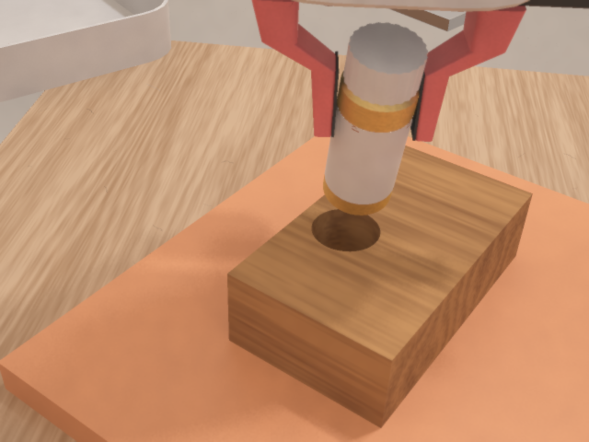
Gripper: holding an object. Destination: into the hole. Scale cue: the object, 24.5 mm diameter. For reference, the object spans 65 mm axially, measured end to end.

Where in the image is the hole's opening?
(345, 229)

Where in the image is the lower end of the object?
(356, 191)

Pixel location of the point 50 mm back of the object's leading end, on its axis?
(379, 86)

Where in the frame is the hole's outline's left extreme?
(311, 226)

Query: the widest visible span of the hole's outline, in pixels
69 px

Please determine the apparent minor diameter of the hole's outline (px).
42 px

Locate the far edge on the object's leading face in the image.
(358, 170)

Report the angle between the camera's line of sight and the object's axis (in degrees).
41 degrees

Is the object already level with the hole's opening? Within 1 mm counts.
no

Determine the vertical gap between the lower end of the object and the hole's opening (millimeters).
16.3 mm

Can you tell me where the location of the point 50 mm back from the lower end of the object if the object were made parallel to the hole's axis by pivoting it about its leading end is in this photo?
(369, 62)

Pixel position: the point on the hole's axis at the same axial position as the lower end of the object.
(349, 193)

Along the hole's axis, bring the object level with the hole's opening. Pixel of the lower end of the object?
(352, 228)

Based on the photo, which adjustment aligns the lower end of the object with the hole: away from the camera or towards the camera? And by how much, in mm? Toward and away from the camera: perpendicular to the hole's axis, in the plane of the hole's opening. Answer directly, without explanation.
towards, 1.3 mm

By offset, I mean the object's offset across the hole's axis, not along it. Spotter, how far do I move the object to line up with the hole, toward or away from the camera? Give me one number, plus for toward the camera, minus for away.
+1.3 mm

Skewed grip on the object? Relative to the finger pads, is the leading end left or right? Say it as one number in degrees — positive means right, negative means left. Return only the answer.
-3

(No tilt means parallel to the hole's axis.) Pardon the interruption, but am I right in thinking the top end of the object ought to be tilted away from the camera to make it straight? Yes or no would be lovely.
Yes

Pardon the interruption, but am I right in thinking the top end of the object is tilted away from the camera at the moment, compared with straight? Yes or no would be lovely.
No

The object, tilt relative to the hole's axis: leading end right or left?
left

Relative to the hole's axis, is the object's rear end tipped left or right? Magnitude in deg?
right, 4 degrees

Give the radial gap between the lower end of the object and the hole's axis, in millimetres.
2.7 mm
